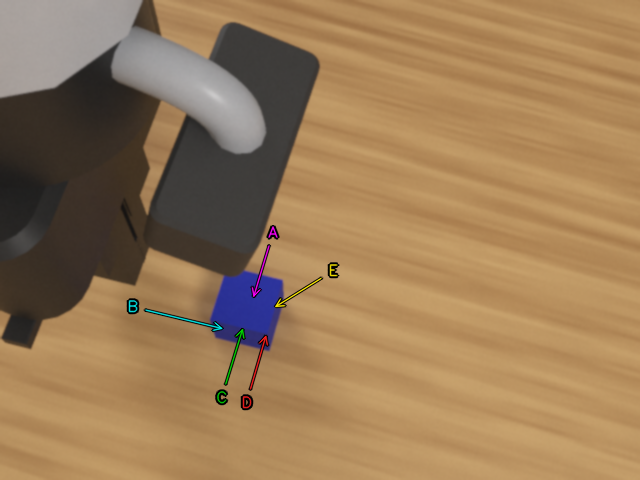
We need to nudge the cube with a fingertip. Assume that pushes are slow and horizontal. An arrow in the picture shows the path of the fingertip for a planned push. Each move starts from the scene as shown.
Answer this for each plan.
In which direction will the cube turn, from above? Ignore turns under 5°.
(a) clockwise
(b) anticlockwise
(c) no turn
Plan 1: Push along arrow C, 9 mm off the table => c
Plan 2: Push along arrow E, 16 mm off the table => c
